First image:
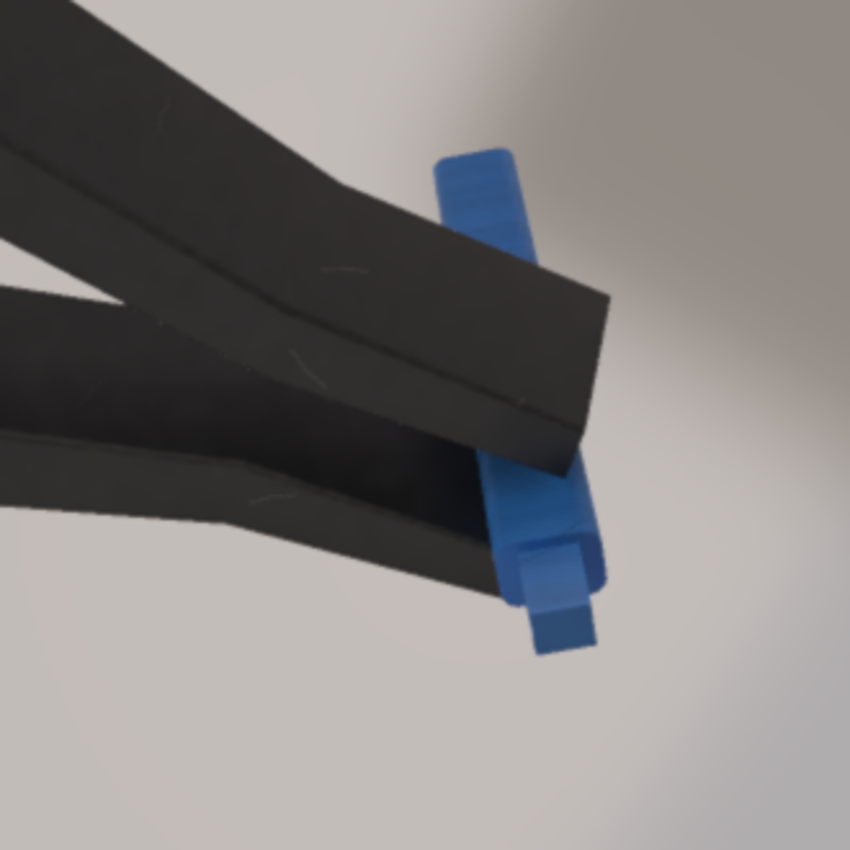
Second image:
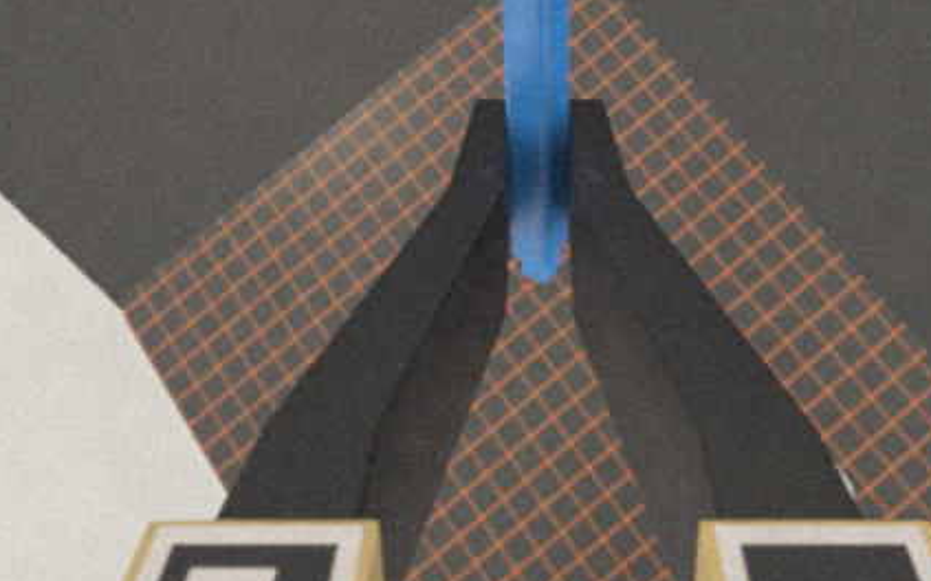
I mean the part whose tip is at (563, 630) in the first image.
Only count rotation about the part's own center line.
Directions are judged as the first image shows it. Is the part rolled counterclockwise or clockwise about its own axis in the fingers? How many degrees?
Counterclockwise, 25 degrees
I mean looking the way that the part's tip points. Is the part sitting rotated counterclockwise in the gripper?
No
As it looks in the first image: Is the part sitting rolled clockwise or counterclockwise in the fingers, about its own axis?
Counterclockwise
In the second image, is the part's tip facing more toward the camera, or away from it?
Away
